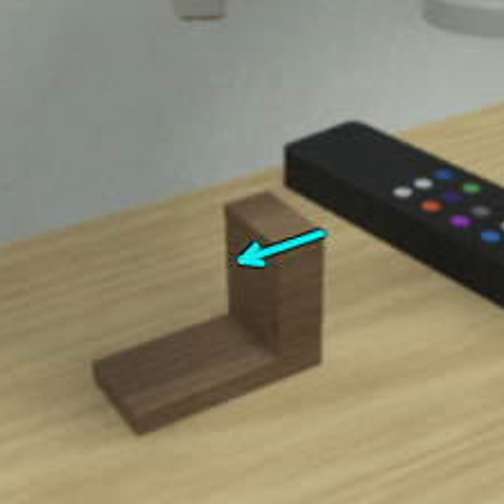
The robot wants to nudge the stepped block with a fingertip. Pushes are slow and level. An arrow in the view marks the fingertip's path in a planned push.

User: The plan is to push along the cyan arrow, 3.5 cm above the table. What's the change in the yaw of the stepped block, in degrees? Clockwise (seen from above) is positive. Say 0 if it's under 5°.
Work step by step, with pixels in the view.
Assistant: The push goes from (320, 233) to (241, 260).
In the view, it goes mostly left.
The center of mass is at (243, 315). Projected to the push's height, it's at (242, 276).
The push's line passes above the center of mass.
Pushing left, above the center of mass, turns it counterclockwise.
Answer: -16
